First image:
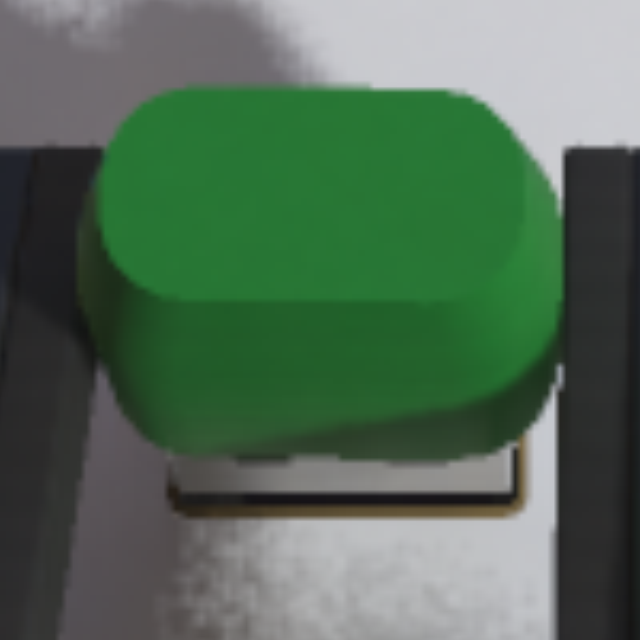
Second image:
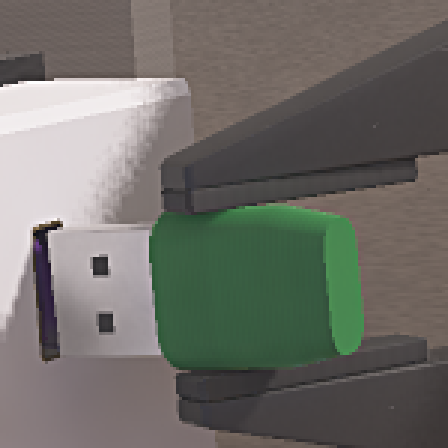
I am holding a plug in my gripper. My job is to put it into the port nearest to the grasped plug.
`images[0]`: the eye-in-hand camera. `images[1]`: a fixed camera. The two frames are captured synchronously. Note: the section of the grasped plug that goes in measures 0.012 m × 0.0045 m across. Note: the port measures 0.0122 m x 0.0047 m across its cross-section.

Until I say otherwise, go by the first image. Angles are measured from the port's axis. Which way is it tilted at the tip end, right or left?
left
